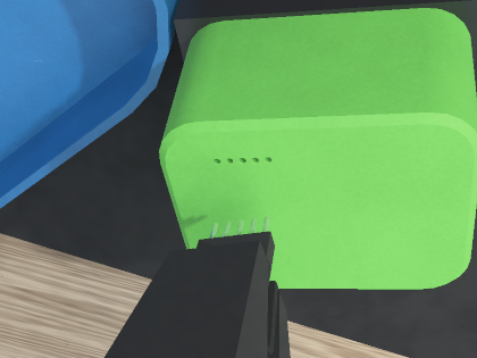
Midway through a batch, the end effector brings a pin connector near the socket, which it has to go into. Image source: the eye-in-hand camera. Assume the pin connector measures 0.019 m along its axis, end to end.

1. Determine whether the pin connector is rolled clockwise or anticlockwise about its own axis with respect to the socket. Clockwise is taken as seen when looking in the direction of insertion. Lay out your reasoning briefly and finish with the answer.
Across its tip, its midline runs from (213, 225) to (269, 218)
Matched to the socket, that would run from (212, 222) to (270, 221)
So it's rolled about 7° anticlockwise
Answer: Anticlockwise
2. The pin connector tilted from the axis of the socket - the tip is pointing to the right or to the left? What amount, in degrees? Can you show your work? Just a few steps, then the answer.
Tip at (241, 221)
10 mm back along its center line: (233, 256)
If it were straight, that would be at (234, 261)
The difference has a component of 1.5 px to the left
At about 5.54 px/mm, that's 1.5 / 5.54 = 0.3 mm
Its rear end leans asin(0.3 / 10) = 2° that way, so its tip points to the right
Answer: Right, 2 deg
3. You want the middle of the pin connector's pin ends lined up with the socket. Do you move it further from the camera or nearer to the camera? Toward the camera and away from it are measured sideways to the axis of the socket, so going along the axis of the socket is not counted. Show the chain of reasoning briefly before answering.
Tip at (241, 221), socket at (242, 161)
Gap along the axis ≈ 12.1 mm
Pushed straight in, it lands at (248, 177)
Its miss has a component of 15.1 px further from the camera
Scale that way ≈ 3.74 px/mm
Offset = 15.1 / 3.74 = 4.0 mm
Answer: Nearer
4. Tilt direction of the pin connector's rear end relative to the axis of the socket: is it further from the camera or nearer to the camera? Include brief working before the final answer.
If it were straight, the pin connector would be seen about 47° from end-on
It's seen about 39° from end-on
Its rear end leans 47 - 39 = 8° nearer to the camera, so its tip points further from the camera
Answer: Nearer
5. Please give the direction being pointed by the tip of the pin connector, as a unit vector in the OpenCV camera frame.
[0.13, -0.68, 0.72]
